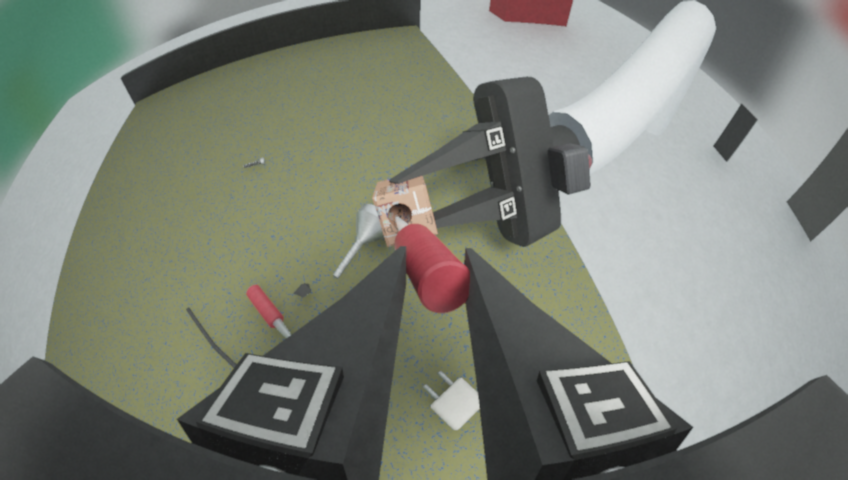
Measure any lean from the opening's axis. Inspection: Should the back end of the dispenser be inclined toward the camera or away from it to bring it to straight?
The back end should be inclined 6° away from the camera.
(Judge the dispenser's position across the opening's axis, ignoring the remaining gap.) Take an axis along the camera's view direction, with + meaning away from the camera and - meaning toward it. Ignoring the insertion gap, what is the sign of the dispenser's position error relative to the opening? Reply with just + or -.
-
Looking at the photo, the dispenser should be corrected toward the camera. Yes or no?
No
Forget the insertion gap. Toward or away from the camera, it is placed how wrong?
Too much toward the camera
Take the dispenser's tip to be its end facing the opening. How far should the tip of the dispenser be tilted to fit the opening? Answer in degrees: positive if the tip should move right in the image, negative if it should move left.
+10°
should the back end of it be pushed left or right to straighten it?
left
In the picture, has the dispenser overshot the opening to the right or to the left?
It has overshot to the left.
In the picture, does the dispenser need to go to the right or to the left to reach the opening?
It needs to go to the right.
